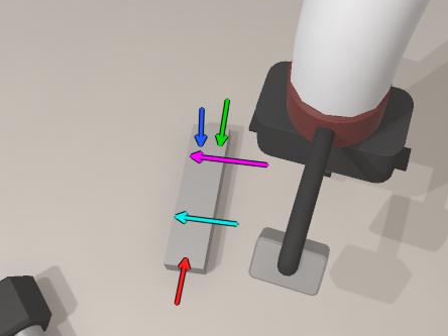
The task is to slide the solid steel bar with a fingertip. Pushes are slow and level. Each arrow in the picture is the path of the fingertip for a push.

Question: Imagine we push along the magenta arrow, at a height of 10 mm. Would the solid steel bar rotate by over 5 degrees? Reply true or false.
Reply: true
